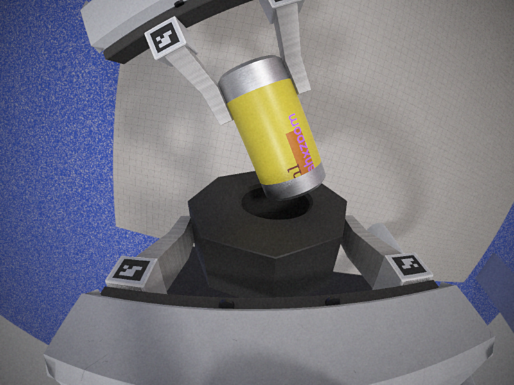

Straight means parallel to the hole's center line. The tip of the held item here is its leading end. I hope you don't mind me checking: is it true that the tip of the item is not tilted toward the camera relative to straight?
No
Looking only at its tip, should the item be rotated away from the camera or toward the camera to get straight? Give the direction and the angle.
Away from the camera, 7°
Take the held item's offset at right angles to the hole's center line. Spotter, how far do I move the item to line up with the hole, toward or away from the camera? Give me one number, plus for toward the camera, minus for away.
+2.5 mm
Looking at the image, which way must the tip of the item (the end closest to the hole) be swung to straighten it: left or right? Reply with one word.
left
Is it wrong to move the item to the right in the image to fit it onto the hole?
Yes
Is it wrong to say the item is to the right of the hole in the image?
No
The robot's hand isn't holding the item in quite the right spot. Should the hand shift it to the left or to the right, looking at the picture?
It should shift it to the left.
